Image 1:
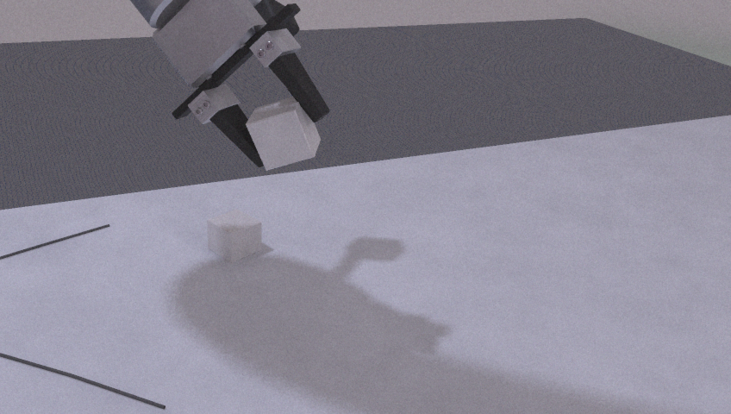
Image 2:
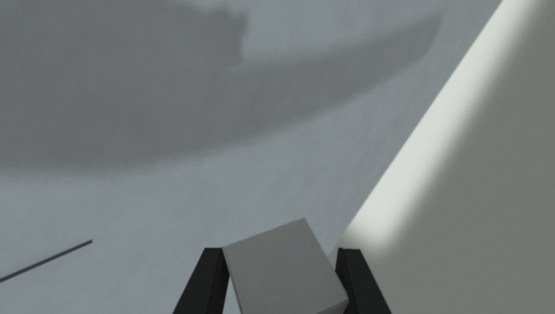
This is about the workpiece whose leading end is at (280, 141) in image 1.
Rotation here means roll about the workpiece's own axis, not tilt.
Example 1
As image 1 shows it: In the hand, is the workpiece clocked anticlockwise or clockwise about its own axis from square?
Clockwise

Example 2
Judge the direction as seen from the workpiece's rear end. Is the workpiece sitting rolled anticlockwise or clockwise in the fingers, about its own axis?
Anticlockwise

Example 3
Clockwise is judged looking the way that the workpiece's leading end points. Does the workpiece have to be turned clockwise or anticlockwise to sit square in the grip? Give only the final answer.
Clockwise

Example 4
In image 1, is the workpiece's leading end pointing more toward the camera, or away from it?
Toward
